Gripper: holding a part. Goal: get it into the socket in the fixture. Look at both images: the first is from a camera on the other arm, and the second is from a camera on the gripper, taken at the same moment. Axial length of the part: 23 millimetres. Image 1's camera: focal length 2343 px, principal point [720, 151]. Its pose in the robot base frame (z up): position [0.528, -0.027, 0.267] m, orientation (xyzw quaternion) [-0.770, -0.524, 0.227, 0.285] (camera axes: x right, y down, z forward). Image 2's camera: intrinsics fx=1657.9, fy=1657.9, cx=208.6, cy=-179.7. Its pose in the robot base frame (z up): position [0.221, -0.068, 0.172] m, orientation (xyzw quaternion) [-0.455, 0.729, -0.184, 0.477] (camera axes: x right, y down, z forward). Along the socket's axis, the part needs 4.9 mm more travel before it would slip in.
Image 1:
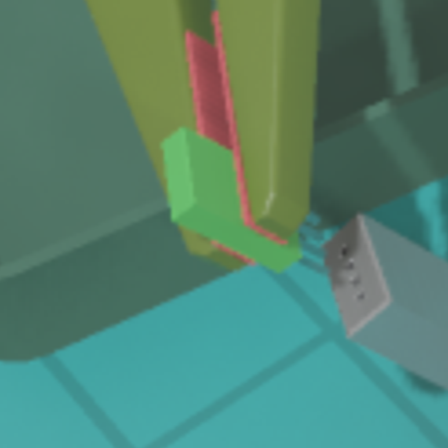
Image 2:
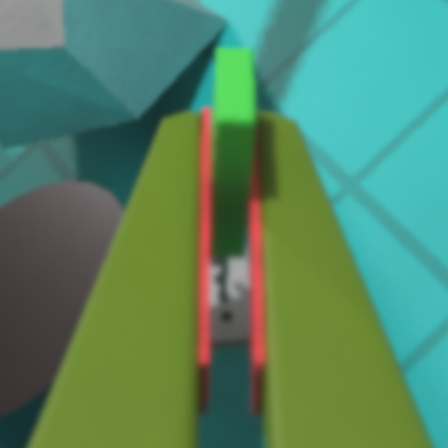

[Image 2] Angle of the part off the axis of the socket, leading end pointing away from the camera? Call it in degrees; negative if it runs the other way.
0

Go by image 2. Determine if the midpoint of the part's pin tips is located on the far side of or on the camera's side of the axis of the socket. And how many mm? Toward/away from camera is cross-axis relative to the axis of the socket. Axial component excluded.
camera's side, 2 mm

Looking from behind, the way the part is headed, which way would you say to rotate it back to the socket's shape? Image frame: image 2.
Counterclockwise.

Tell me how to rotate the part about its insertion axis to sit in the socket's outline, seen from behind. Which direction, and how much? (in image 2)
Counterclockwise, 8 degrees

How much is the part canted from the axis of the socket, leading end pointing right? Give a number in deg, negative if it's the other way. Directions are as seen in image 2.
-2

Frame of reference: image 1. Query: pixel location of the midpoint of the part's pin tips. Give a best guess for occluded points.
[322, 246]

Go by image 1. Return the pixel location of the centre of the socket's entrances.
[352, 273]

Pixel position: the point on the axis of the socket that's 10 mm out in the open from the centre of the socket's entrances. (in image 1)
[293, 241]

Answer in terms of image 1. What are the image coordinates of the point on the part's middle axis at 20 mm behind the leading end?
[195, 181]

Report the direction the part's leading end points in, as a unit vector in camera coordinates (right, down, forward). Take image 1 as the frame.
[0.58, 0.39, 0.72]

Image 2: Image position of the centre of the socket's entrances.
[222, 288]

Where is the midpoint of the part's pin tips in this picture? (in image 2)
[222, 264]

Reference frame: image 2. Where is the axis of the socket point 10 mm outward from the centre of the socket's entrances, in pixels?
[225, 214]

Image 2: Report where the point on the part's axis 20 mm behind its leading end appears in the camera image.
[234, 106]

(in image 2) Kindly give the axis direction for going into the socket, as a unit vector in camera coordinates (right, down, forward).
[-0.02, 0.87, 0.49]

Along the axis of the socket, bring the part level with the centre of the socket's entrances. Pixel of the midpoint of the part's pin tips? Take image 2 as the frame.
[220, 300]

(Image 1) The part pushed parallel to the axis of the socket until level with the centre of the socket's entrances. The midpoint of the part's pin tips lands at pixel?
[350, 262]

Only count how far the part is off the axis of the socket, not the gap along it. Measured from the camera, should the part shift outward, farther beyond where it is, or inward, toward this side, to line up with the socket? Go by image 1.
Inward

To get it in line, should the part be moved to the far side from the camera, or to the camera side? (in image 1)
To the camera side, 1 mm.

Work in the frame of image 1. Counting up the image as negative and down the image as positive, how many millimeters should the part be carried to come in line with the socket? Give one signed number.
+1 mm

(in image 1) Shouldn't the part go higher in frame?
No
